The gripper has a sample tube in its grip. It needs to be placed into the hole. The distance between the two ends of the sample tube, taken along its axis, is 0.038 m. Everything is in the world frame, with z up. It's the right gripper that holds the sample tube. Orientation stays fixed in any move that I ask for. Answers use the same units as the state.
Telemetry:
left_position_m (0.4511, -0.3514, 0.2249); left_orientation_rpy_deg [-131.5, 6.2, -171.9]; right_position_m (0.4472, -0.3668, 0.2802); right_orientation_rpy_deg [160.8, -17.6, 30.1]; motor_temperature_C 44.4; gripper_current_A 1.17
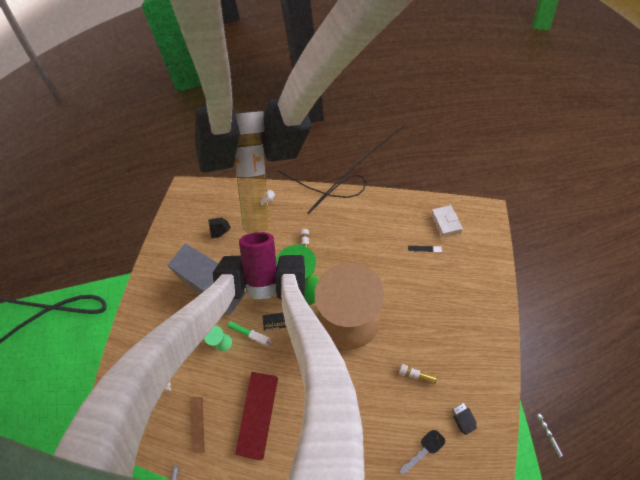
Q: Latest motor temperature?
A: 44.4 C

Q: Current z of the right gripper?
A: 0.2802
